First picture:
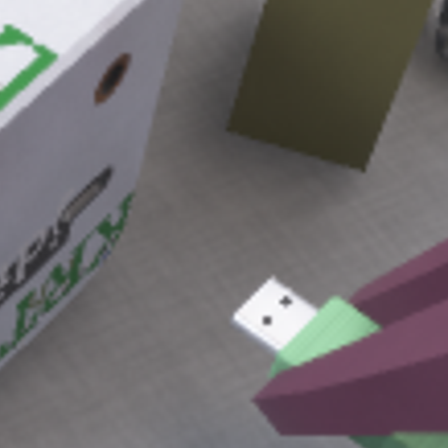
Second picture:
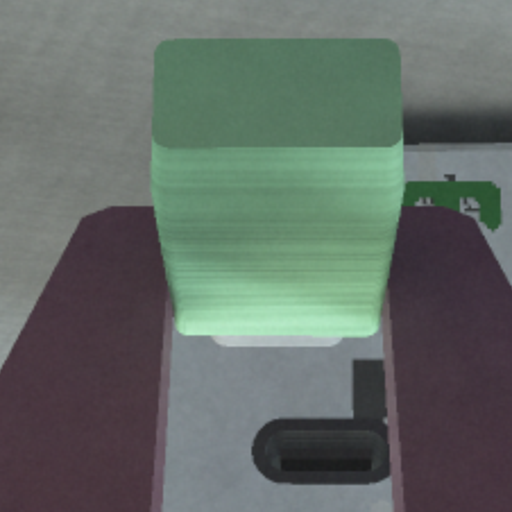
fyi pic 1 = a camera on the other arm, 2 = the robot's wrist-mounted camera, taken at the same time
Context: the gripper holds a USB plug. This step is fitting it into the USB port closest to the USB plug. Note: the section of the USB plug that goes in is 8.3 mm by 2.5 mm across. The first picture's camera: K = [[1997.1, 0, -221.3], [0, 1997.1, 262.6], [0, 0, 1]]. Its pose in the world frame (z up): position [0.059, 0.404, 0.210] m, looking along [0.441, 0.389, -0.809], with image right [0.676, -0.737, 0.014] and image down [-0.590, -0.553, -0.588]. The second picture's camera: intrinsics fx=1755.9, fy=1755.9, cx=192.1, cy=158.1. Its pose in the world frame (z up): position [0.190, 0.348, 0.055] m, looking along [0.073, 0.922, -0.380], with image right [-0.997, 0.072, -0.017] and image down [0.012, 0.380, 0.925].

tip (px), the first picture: (250, 300)
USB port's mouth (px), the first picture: (85, 197)
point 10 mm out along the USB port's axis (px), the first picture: (155, 244)
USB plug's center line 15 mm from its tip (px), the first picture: (360, 378)
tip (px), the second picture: (277, 327)
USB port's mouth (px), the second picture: (325, 450)
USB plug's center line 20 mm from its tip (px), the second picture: (277, 210)
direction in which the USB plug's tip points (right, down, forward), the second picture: [0.04, 0.38, 0.92]
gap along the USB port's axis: 21.9 mm
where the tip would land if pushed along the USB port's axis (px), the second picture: (287, 416)
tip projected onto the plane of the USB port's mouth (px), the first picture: (96, 197)

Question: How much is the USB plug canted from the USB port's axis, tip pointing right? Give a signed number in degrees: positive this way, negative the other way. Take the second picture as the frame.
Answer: -2

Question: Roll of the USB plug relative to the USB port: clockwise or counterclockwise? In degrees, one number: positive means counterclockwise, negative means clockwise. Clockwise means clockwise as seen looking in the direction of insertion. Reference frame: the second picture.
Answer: 0

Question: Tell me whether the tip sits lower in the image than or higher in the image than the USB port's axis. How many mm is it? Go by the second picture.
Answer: 2.6 mm higher

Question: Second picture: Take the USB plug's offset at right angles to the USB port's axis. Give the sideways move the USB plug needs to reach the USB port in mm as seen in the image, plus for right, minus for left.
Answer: +2.7 mm

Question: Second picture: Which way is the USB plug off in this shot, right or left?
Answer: It's off to the left.

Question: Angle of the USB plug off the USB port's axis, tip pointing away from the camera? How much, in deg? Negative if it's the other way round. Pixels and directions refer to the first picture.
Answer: +1

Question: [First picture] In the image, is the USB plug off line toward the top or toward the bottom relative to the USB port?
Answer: Toward the top
